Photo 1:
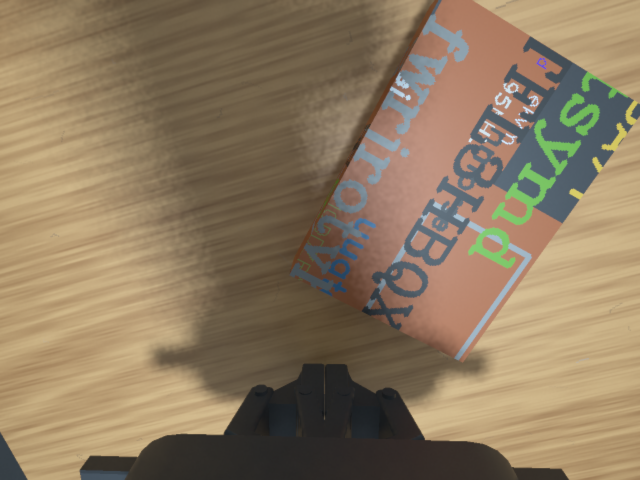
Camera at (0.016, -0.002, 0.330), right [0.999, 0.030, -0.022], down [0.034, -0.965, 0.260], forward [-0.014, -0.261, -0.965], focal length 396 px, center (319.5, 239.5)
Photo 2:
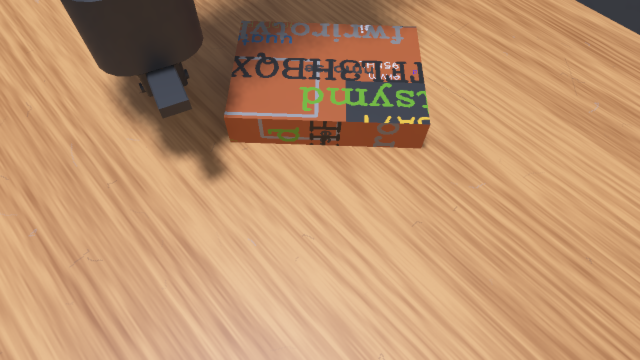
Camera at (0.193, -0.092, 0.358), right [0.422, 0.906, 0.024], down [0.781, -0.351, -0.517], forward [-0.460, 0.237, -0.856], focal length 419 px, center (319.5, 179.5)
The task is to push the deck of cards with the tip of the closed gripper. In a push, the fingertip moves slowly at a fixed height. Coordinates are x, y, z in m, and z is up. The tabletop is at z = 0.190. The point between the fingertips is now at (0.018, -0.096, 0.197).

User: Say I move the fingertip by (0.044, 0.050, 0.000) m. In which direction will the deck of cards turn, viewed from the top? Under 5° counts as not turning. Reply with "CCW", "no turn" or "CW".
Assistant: CCW

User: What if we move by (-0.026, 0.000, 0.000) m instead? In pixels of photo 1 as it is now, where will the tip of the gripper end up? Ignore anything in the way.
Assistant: (258, 380)

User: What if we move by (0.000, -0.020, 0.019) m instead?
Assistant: (322, 465)

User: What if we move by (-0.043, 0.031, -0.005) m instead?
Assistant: (215, 300)
